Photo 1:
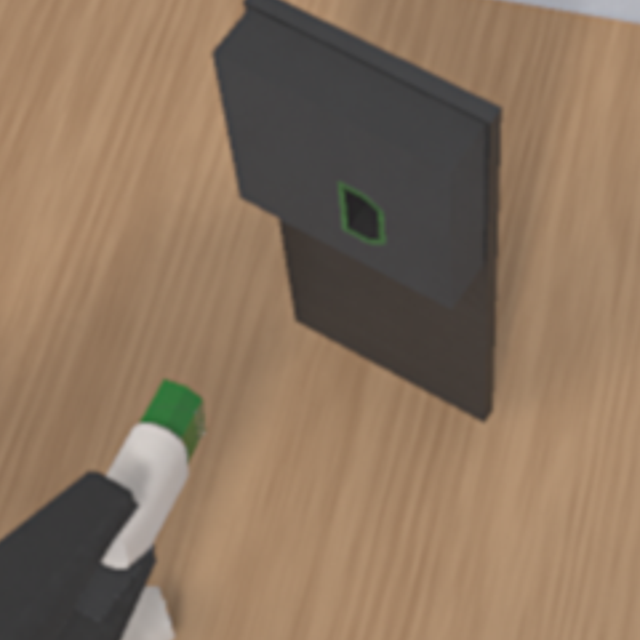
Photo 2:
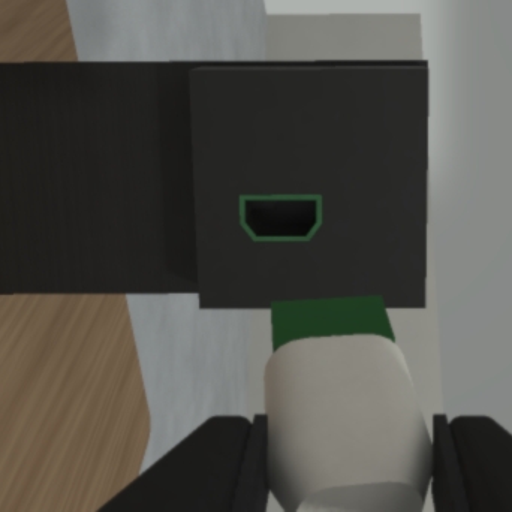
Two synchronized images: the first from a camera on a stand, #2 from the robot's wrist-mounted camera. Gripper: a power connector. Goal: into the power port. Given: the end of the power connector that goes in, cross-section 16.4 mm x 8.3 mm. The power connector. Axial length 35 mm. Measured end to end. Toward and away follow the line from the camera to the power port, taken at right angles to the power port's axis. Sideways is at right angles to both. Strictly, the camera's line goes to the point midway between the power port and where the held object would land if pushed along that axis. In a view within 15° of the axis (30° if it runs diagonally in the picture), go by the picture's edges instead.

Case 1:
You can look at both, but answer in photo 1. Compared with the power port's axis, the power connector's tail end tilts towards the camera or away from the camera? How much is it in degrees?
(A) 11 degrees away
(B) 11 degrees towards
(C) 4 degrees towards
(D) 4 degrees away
B
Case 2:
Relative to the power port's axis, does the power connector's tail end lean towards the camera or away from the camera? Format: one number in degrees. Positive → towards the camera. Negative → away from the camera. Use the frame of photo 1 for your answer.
11
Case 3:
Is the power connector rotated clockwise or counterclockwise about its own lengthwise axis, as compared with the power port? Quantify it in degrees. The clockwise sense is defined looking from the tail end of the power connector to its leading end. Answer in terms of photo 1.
0 degrees
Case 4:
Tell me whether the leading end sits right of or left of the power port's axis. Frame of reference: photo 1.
Left
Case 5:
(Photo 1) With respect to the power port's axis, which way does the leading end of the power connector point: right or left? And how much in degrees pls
7 degrees left
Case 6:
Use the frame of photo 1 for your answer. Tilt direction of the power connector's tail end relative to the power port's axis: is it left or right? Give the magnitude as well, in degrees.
7 degrees right
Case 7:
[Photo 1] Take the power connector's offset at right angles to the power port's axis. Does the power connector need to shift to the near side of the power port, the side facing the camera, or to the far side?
far
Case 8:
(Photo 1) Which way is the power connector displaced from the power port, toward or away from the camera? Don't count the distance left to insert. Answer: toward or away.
toward
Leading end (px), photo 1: (186, 407)
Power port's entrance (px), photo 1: (362, 216)
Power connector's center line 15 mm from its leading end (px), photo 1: (153, 466)
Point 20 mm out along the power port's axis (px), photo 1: (312, 284)
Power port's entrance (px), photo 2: (280, 218)
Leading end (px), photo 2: (326, 321)
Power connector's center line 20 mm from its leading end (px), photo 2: (342, 414)
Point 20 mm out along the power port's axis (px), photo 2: (271, 243)
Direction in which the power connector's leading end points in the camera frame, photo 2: [-0.13, -0.35, 0.93]
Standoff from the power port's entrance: 62.5 mm
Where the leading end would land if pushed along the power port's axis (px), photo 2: (335, 214)
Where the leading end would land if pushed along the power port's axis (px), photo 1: (356, 182)
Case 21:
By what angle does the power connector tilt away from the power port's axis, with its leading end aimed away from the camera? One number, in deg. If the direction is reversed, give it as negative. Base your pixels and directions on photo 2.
-9
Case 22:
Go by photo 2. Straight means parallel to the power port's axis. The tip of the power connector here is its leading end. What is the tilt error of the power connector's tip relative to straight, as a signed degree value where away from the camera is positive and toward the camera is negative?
-9°
